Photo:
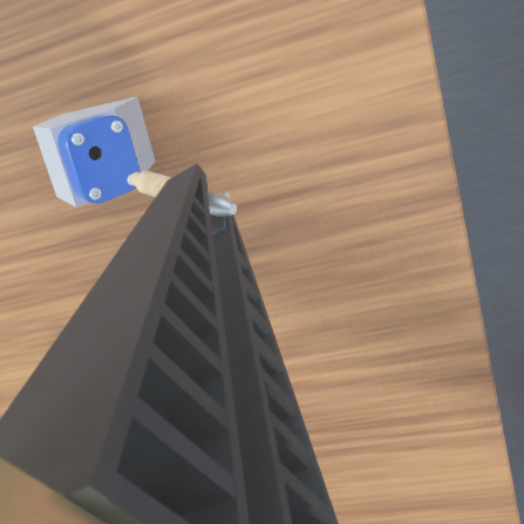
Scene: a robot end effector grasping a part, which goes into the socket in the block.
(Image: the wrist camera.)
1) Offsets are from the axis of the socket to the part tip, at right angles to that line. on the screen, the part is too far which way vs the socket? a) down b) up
a

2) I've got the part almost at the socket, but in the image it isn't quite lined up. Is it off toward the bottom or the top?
bottom

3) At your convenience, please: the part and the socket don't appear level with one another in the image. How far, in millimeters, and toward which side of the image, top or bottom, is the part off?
Toward the bottom, 6.5 mm

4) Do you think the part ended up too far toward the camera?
No

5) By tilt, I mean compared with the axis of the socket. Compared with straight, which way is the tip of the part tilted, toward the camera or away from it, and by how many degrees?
Toward the camera, 9°

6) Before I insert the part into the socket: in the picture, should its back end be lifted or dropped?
Lifted
